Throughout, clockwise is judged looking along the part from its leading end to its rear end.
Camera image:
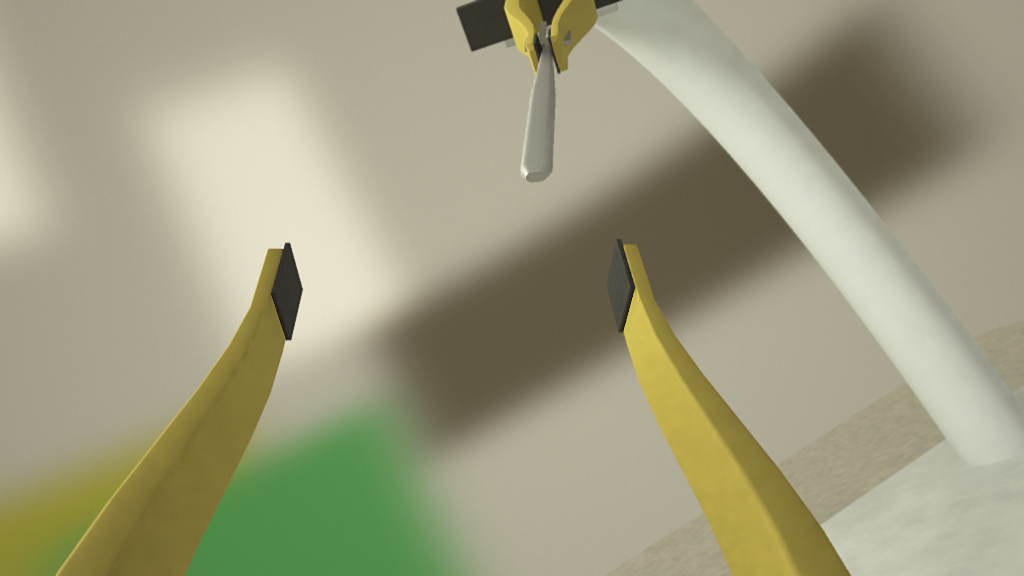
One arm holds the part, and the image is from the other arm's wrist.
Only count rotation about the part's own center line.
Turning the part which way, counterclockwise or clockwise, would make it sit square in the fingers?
counterclockwise
